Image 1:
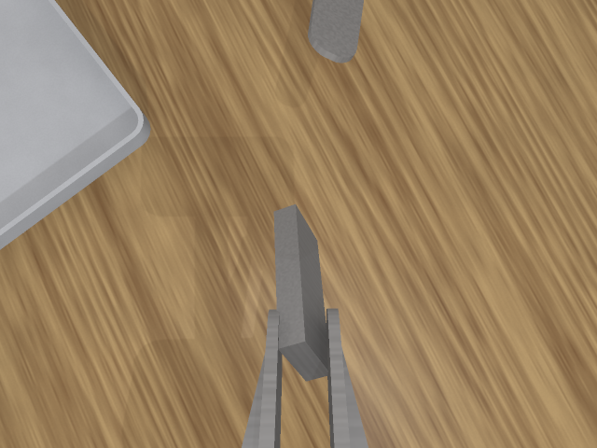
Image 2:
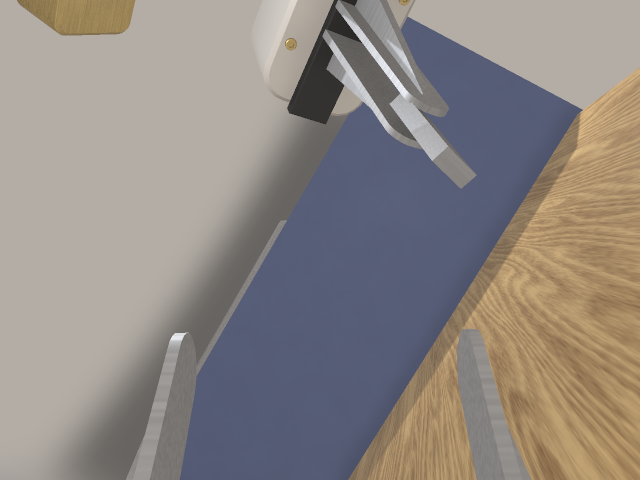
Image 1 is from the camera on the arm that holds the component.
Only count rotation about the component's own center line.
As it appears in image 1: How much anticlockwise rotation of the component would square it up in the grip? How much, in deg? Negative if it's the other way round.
-22

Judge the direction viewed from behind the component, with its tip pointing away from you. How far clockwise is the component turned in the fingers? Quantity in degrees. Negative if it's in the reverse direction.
-22

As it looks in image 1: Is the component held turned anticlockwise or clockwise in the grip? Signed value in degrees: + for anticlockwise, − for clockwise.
22

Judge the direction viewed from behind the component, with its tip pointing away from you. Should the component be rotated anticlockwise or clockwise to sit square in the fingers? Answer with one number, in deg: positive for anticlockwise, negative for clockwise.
-22
